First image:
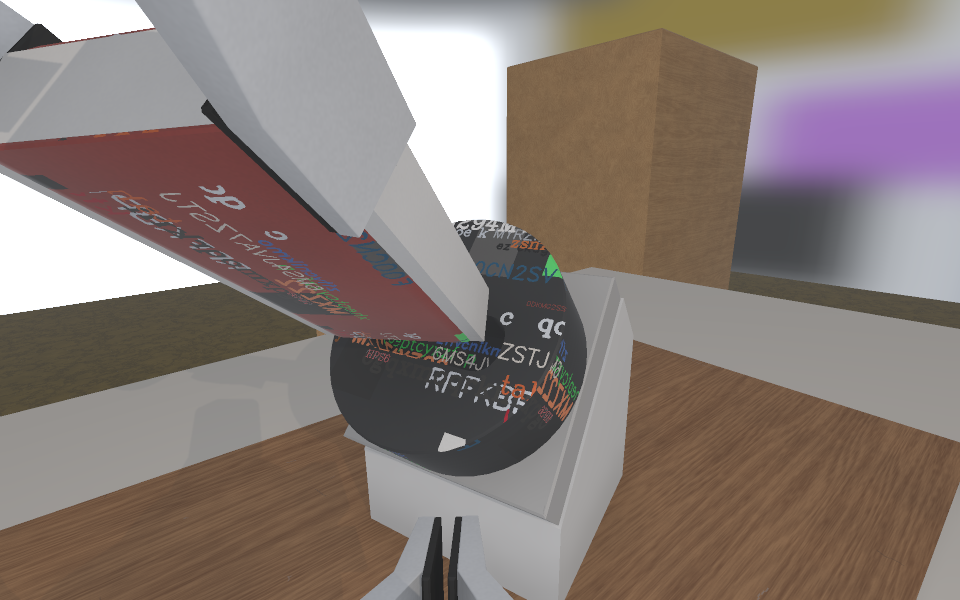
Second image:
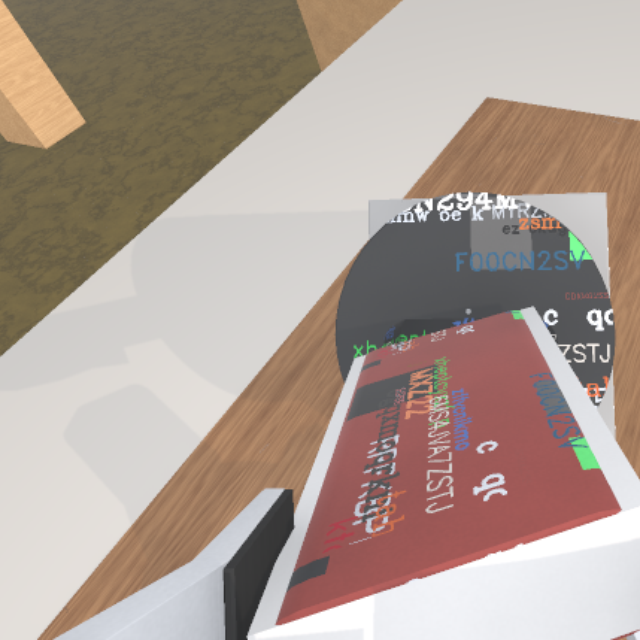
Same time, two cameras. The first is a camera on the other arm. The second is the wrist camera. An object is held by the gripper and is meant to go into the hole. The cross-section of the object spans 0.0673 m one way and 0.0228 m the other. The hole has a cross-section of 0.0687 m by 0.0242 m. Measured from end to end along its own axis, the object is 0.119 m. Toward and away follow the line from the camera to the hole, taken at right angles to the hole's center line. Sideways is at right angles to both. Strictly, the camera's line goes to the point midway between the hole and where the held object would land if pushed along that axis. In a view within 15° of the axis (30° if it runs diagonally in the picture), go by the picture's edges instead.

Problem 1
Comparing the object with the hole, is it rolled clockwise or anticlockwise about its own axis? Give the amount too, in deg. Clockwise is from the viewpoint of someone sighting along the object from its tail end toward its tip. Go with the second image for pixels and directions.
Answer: Anticlockwise, 13°

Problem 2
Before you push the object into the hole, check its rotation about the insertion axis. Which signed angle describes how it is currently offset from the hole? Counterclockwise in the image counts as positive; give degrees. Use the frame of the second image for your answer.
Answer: +13°

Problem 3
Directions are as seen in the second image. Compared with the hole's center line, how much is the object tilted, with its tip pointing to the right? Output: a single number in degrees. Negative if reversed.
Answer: -14

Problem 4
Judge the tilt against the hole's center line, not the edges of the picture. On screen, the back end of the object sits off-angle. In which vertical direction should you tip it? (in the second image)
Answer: Up

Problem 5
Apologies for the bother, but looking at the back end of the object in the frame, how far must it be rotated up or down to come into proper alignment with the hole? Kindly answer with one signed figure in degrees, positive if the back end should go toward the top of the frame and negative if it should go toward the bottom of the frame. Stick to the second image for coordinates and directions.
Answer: +8°

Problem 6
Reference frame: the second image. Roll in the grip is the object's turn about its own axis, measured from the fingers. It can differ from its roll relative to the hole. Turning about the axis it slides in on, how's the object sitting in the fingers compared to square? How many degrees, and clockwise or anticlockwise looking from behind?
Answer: 13 degrees anticlockwise

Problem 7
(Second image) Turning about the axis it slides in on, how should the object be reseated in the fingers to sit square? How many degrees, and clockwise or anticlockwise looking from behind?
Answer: 13 degrees clockwise
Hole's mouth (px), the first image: [430, 332]
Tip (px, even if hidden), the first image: [404, 312]
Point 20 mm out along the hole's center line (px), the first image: [406, 308]
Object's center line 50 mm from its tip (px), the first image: [342, 261]
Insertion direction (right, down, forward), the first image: [0.38, 0.52, 0.77]
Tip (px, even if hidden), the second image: [451, 359]
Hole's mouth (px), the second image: [469, 350]
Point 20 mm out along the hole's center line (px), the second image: [459, 361]
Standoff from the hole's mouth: 16.0 mm
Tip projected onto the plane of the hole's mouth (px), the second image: [460, 350]
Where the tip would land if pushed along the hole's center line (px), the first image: [423, 330]
